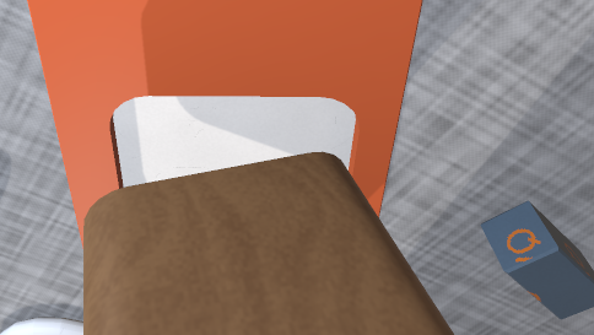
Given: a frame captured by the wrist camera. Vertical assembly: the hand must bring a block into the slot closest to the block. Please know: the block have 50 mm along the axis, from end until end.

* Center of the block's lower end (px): [220, 260]
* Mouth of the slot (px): [233, 187]
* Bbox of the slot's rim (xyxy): [104, 95, 364, 261]
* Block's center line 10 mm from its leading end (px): [233, 305]
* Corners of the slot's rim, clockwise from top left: [104, 95], [364, 97], [339, 261], [130, 257]
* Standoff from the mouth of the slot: 16.0 mm
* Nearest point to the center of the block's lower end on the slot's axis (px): [233, 248]
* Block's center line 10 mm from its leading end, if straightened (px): [220, 308]
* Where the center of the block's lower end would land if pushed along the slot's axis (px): [222, 198]

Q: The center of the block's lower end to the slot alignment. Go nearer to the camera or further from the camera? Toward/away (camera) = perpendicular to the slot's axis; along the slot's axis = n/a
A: Nearer

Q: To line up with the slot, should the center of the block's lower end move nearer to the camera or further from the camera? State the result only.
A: Nearer

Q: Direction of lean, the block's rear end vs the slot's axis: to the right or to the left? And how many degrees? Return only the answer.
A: Right, 16°

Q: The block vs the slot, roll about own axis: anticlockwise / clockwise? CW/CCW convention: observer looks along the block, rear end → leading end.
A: Clockwise

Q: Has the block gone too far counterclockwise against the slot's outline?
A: No

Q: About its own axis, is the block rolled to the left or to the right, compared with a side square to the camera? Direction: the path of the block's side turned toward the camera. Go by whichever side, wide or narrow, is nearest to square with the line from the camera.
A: Right

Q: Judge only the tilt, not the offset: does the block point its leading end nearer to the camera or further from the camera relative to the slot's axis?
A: Further

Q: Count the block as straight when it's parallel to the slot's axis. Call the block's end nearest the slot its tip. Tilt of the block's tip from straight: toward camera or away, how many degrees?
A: Away, 2°
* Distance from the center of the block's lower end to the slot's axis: 5.1 mm
